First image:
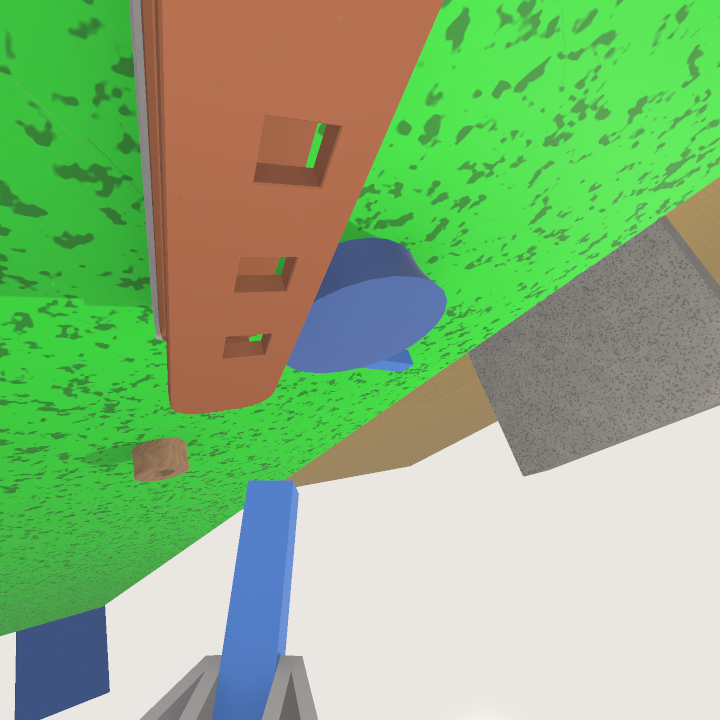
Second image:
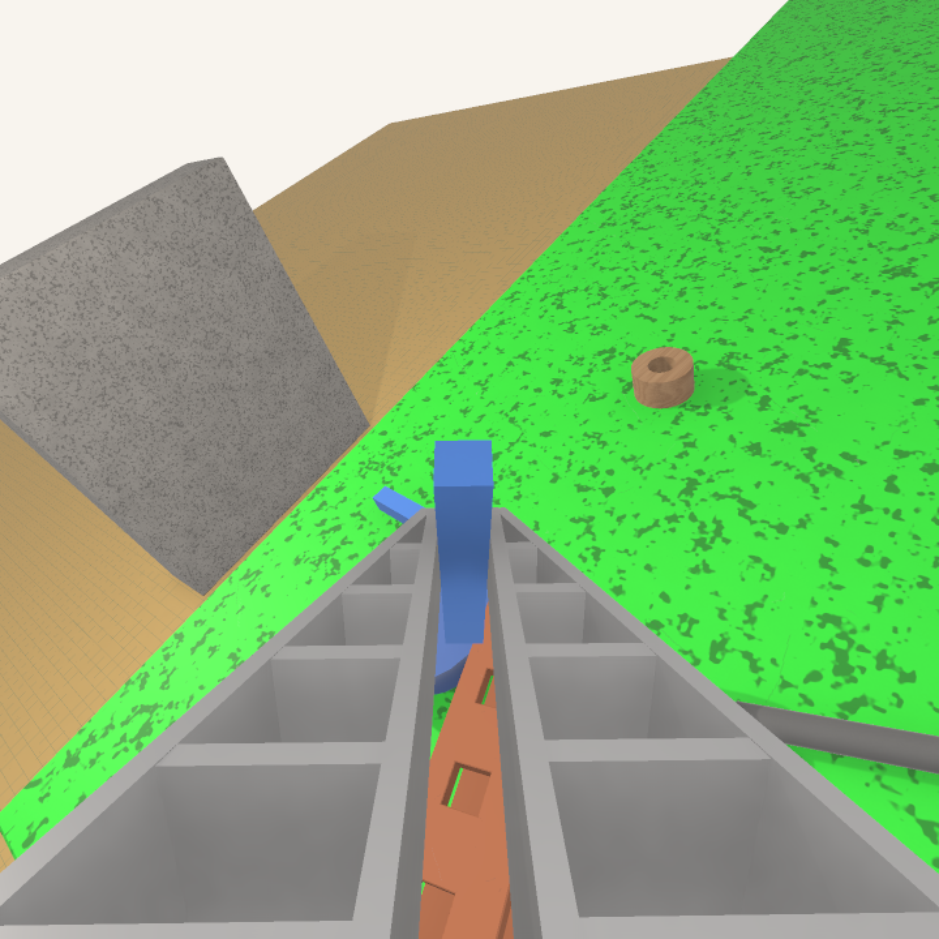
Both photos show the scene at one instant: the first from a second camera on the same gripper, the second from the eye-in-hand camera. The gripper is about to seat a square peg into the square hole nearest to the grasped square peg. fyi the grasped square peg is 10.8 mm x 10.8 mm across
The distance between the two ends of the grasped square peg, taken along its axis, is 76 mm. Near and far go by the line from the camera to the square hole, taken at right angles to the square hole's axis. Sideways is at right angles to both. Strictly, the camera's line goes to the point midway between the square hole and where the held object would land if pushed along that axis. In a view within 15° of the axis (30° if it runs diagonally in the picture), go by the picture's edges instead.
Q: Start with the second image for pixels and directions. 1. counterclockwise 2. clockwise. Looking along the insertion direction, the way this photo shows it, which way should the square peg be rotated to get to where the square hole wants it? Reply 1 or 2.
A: 2
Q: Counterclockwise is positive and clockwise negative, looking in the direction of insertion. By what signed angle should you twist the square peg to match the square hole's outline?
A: -20°
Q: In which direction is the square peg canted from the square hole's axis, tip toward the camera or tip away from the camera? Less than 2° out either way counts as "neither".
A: away
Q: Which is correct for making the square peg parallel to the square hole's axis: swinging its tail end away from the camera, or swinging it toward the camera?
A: away
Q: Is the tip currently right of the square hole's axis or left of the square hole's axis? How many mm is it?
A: right, 0.9 mm
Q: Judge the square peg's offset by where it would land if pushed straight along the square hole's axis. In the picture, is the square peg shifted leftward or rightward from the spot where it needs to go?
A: It's shifted rightward.
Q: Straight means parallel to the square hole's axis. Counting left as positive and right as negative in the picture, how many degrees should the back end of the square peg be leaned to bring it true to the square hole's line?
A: 11°
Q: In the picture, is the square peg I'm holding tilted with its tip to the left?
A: Yes
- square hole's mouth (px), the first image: x=246, y=347
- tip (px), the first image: x=274, y=487
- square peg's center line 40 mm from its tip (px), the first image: x=251, y=689
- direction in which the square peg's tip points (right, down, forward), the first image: [0.01, -0.83, 0.55]
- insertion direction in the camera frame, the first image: [-0.29, -0.87, 0.40]
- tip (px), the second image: x=464, y=625
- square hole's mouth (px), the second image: x=497, y=688
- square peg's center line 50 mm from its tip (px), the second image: x=463, y=536
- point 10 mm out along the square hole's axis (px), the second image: x=489, y=675
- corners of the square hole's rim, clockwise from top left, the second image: x=487, y=668, x=520, y=675, x=509, y=710, x=475, y=702
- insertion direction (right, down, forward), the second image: [0.29, 0.70, 0.66]
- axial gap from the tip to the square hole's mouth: 39.9 mm
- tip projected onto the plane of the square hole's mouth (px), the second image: x=499, y=686
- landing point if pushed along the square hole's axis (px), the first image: x=244, y=348
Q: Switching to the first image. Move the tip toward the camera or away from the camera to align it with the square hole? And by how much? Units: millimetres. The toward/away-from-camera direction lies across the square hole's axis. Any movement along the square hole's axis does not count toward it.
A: toward, 0.7 mm
